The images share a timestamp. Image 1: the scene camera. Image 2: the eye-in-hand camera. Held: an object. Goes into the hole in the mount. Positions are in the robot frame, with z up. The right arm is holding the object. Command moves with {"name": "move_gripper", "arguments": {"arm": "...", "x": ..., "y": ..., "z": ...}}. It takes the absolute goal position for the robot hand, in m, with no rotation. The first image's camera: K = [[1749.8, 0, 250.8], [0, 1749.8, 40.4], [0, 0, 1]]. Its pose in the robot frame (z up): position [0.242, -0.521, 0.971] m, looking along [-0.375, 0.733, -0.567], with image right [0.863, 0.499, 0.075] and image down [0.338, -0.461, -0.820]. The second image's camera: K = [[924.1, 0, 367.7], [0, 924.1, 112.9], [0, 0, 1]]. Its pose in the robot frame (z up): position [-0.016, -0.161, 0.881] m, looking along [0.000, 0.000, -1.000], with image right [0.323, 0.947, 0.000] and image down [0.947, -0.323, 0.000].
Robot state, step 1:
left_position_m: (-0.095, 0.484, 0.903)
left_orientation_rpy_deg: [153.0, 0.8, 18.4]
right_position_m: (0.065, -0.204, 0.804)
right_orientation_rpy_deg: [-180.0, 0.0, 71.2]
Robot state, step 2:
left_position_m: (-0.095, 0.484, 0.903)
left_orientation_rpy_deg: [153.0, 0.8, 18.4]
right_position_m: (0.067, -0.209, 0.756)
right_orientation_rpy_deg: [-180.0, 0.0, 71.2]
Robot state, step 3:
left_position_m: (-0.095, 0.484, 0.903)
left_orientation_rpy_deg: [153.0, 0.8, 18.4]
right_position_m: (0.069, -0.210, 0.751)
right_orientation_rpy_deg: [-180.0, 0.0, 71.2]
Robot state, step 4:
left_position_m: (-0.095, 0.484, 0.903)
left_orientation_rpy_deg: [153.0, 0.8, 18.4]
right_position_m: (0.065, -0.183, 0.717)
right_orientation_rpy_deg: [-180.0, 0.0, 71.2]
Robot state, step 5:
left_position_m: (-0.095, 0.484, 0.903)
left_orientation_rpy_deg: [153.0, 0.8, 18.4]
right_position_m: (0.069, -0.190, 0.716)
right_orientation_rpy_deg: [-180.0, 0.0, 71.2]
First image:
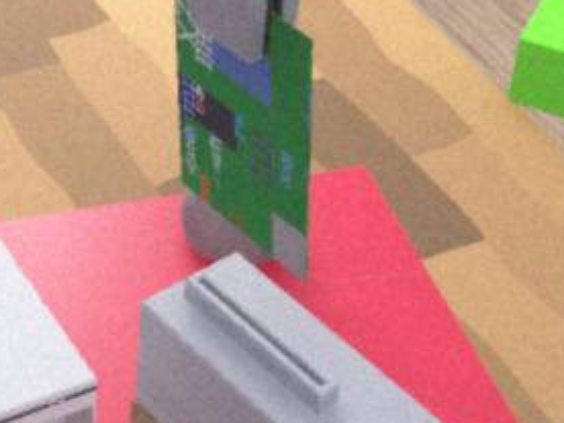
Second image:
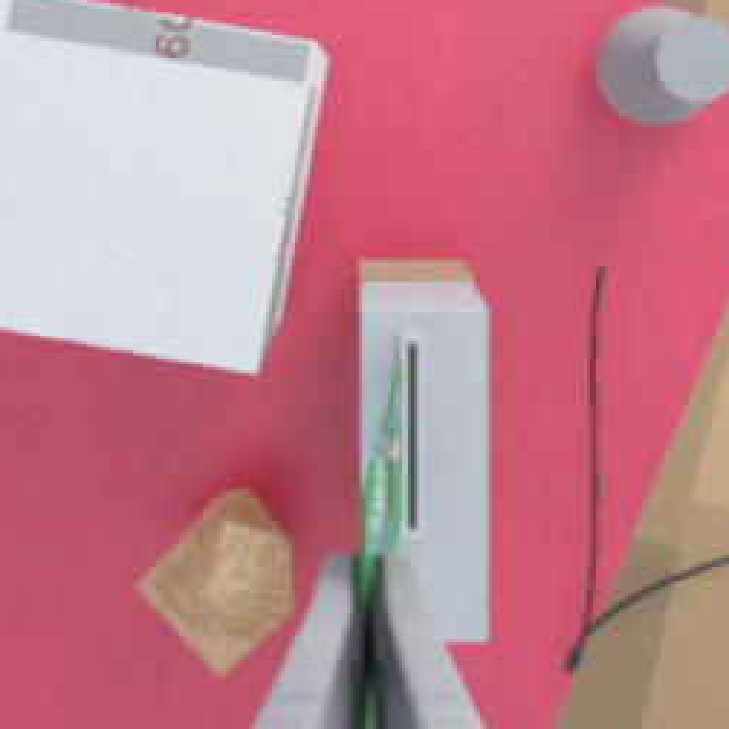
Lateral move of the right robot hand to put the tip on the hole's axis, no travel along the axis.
{"name": "move_gripper", "arguments": {"arm": "right", "x": 0.077, "y": -0.187, "z": 0.716}}
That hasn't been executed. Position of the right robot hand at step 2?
(0.067, -0.209, 0.756)
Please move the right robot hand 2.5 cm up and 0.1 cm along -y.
{"name": "move_gripper", "arguments": {"arm": "right", "x": 0.069, "y": -0.191, "z": 0.741}}
